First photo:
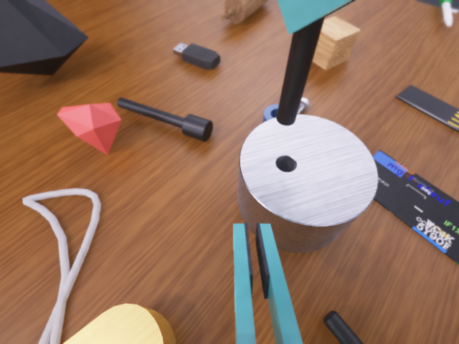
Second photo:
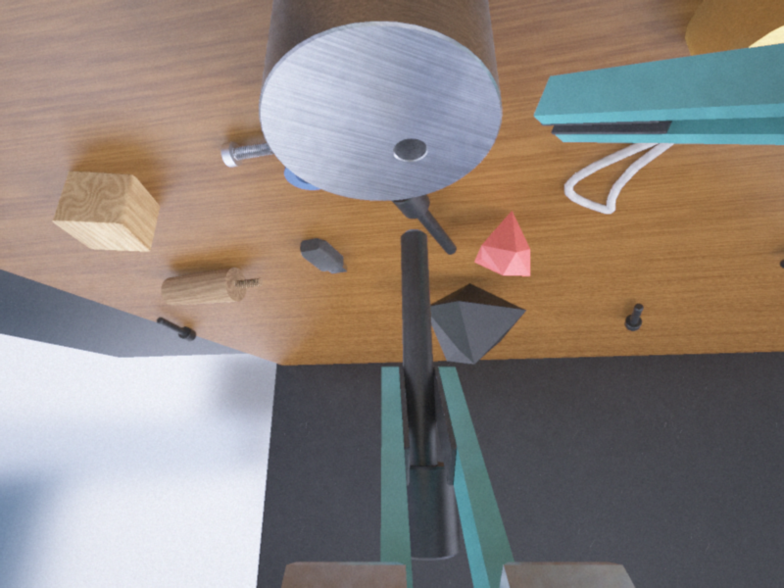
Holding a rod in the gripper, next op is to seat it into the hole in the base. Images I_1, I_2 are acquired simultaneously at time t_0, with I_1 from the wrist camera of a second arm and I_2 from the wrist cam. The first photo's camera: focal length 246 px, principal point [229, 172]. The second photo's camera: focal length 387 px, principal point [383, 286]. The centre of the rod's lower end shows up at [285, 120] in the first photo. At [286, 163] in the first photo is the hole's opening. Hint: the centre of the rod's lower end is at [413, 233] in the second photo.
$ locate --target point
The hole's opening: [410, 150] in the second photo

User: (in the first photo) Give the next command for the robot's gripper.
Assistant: Move the rod 0.0050 m right and 0.0023 m to the near side. Then push it straight in.
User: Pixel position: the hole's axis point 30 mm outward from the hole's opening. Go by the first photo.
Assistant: [301, 113]
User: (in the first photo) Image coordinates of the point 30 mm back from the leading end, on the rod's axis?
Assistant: [303, 43]
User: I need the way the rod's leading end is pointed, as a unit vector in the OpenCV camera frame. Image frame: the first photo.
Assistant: [0.01, 0.56, 0.83]
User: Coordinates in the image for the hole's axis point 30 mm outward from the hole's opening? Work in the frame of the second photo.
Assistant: [413, 249]
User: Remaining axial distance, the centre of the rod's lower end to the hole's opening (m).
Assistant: 0.0227 m
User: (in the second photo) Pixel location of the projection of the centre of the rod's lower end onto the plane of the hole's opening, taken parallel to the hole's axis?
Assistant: [411, 163]
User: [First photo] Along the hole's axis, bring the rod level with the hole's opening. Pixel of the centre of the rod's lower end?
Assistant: [276, 156]
